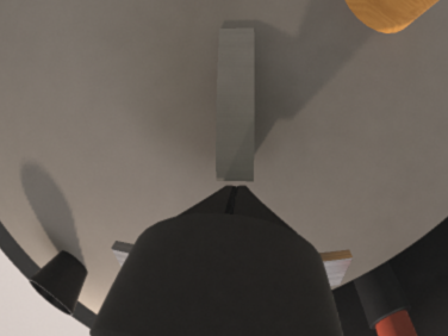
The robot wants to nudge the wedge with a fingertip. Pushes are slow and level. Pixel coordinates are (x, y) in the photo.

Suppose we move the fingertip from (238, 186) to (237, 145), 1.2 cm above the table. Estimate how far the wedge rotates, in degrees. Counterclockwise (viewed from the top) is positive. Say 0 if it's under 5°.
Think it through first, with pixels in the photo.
In the photo, it goes mostly up.
The center of mass is at (236, 117).
The push's line passes through the center of mass.
Pushing up, through the center of mass, slides it with almost no turn.
Answer: 0
